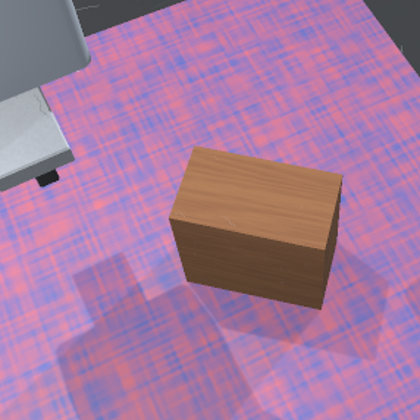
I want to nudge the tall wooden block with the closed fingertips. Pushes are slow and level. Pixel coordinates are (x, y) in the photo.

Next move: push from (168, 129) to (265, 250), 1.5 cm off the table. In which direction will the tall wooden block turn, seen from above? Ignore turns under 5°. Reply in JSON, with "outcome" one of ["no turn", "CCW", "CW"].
{"outcome": "CCW"}
